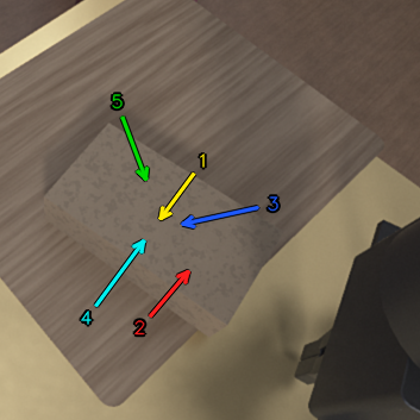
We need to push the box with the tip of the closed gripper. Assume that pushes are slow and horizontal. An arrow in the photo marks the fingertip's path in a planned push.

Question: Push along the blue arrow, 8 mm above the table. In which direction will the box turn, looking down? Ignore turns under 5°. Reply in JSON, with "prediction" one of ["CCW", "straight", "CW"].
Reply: {"prediction": "CW"}
